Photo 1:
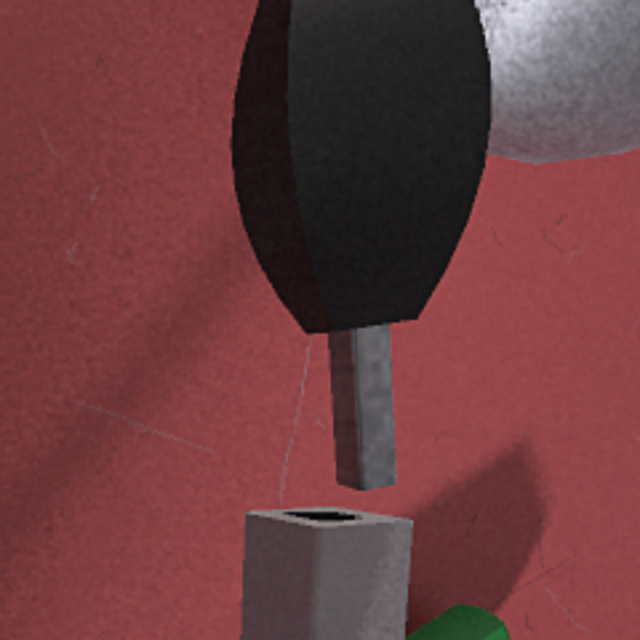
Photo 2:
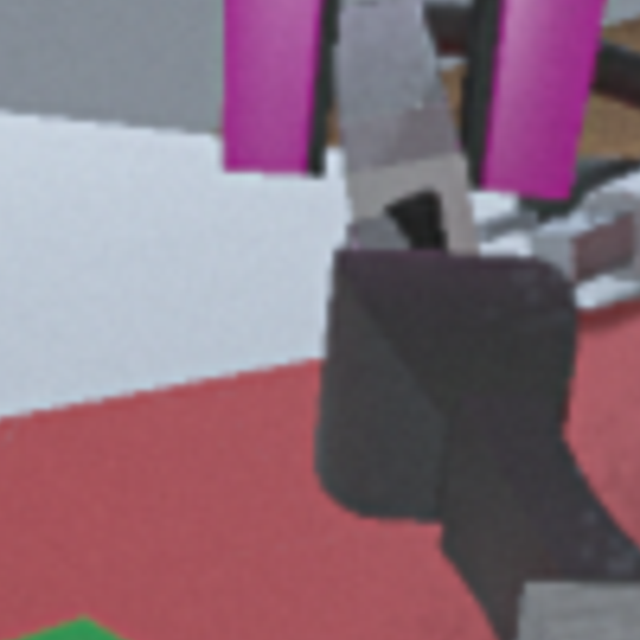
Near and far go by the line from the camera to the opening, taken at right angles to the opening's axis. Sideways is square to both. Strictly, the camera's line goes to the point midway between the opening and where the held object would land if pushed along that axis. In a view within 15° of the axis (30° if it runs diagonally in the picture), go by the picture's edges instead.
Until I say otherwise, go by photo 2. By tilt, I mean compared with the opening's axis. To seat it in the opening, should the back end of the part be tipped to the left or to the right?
left

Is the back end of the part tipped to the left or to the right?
right

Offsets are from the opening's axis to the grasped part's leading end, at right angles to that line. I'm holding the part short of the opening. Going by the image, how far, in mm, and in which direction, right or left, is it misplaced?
2.8 mm, left

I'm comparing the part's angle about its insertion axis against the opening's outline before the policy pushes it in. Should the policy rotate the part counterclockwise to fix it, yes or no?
Yes.
